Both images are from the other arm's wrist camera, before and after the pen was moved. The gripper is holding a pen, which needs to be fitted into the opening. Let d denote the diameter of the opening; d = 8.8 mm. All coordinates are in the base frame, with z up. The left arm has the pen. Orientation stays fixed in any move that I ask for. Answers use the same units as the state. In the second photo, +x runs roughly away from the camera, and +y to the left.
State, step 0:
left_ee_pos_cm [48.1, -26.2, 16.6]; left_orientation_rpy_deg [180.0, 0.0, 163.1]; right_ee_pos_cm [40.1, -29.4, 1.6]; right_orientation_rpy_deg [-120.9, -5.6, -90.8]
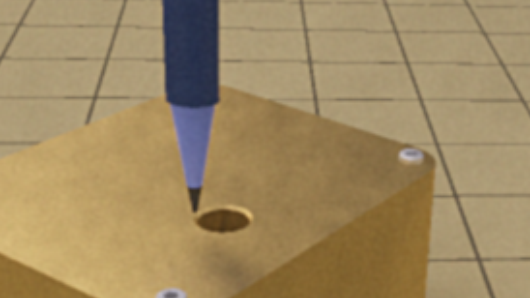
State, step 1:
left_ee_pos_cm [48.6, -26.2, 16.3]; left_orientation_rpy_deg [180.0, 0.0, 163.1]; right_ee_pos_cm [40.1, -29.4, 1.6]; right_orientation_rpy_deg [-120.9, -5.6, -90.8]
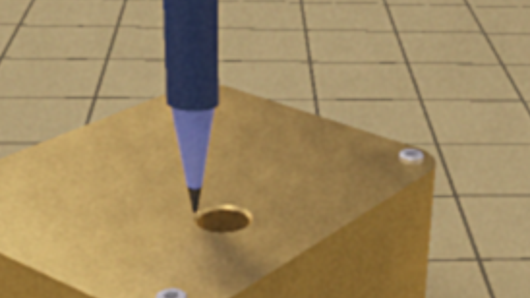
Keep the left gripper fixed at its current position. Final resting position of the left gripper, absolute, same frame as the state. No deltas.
[48.6, -26.2, 16.3]
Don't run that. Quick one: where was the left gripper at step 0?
[48.1, -26.2, 16.6]
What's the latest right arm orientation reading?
[-120.9, -5.6, -90.8]
